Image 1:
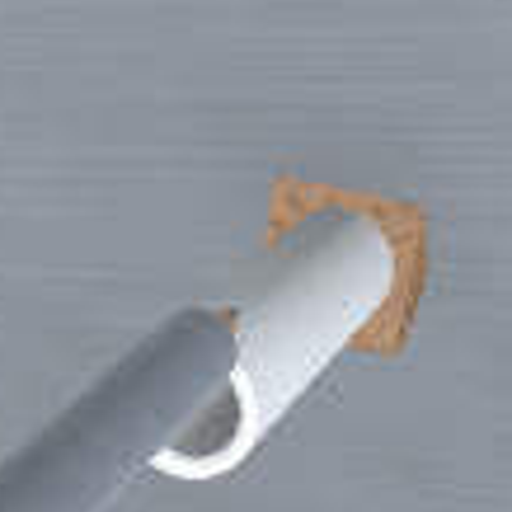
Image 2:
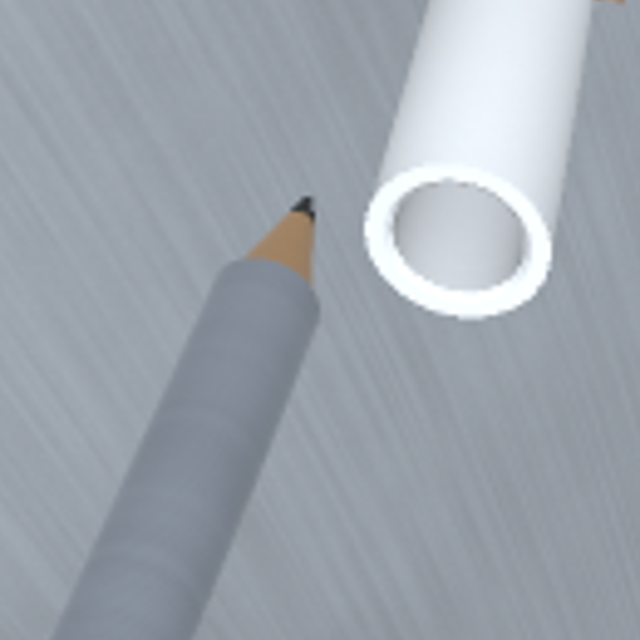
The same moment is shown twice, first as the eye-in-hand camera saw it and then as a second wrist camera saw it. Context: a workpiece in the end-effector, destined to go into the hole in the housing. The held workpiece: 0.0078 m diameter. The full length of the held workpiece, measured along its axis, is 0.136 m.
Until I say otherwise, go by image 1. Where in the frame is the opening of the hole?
[188, 410]
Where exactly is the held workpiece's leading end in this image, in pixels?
[234, 313]
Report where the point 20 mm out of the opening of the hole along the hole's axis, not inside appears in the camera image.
[117, 481]
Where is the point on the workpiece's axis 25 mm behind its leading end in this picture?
[153, 389]
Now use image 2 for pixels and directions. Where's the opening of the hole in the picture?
[457, 242]
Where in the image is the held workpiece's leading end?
[308, 200]
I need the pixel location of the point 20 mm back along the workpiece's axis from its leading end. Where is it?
[240, 363]
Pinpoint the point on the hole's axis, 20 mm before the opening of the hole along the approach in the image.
[414, 418]
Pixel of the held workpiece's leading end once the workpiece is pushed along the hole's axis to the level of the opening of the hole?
[311, 191]
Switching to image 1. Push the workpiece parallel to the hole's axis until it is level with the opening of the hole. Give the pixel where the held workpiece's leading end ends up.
[237, 310]
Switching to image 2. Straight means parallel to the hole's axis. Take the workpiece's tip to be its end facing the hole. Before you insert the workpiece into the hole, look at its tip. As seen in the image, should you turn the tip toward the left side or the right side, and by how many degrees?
The left side, 2 degrees
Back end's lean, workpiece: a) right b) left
b
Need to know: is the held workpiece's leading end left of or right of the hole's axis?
Left
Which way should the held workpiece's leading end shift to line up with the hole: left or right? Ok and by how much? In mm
11 mm right
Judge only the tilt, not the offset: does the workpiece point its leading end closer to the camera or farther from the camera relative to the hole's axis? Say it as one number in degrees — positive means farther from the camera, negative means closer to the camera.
1
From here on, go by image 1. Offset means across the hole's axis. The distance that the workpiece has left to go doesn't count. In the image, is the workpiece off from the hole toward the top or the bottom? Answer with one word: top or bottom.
top
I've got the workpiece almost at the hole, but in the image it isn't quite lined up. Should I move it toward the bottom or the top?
bottom
